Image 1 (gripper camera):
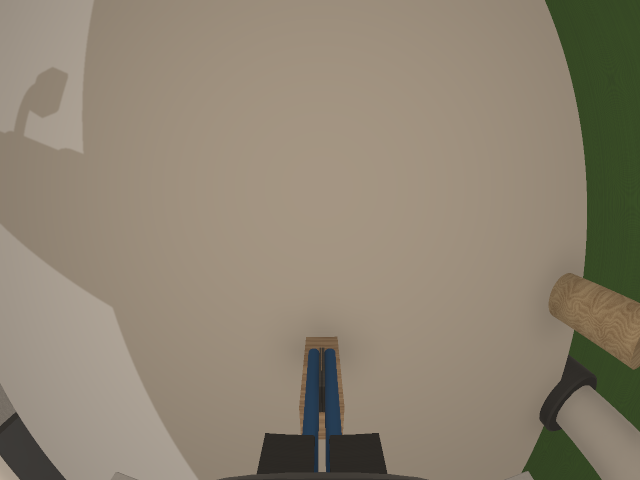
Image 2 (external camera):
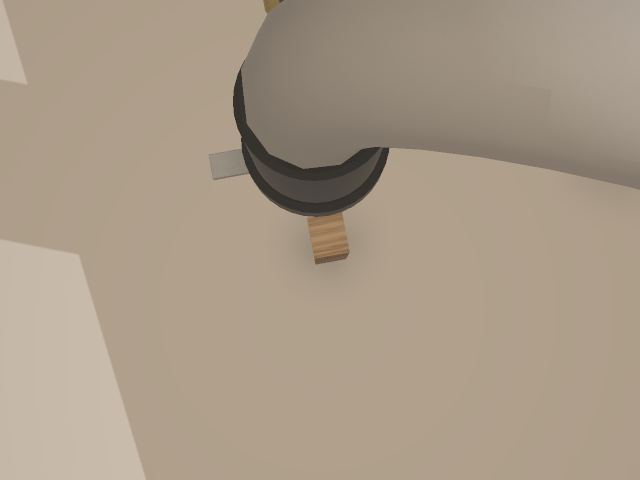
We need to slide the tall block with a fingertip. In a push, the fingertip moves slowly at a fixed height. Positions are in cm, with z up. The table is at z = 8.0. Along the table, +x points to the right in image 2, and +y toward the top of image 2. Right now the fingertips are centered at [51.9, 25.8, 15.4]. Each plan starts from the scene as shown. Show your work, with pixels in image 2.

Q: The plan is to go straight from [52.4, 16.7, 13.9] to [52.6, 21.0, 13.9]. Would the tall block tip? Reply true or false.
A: Center of mass: [327, 239]
Path: [324, 308] to [327, 246]
The push is 5.9 cm up, and the edge of the base is 1.4 cm past the center of mass.
Tipping takes table friction over about 0.2, and most tables have more.
Answer: true

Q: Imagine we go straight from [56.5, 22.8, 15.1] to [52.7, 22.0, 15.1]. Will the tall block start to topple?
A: Center of mass: [327, 239]
Path: [385, 218] to [328, 229]
The push is 7.1 cm up, and the edge of the base is 1.2 cm past the center of mass.
Tipping takes table friction over about 0.2, and most tables have more.
Answer: Yes
